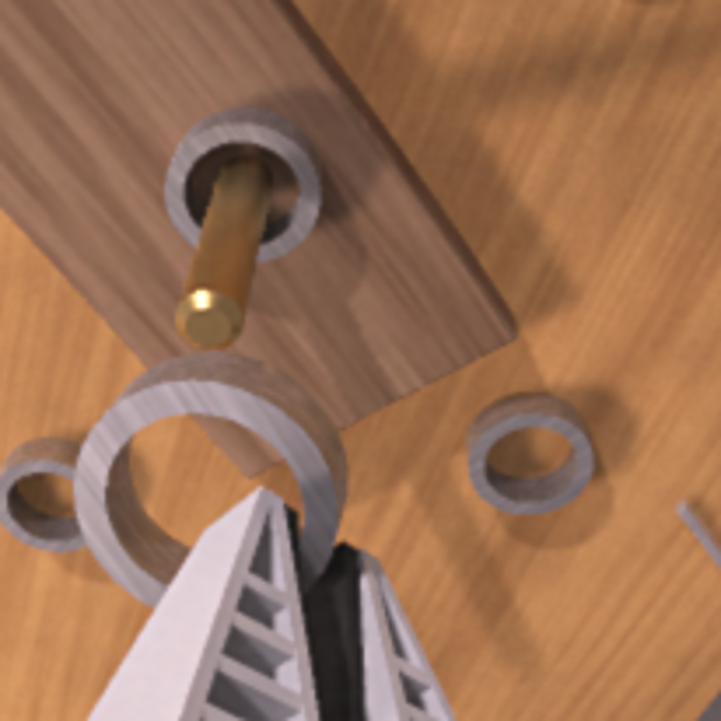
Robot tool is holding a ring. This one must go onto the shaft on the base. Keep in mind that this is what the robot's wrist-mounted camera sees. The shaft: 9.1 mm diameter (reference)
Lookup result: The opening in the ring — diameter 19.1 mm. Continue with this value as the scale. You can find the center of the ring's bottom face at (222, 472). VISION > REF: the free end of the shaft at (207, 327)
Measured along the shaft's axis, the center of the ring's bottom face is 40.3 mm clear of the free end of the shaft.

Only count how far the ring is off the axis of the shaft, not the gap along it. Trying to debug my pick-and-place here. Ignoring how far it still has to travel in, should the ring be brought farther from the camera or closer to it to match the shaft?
Farther
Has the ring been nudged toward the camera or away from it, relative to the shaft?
Toward it
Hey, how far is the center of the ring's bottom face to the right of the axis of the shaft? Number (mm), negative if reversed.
5.1
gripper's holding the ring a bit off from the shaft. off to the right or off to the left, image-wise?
to the right
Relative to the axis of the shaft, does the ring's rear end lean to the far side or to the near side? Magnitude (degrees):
11° to the near side
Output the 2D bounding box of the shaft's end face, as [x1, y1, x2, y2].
[185, 307, 230, 346]
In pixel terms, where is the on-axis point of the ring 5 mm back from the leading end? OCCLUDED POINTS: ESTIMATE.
(210, 493)
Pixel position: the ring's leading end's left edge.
(101, 438)
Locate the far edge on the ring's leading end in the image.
(195, 576)
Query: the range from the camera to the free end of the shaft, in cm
15.3 cm
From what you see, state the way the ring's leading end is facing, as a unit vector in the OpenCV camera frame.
[0.16, -0.53, 0.83]
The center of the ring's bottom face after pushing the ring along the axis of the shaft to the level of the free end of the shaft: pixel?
(258, 281)
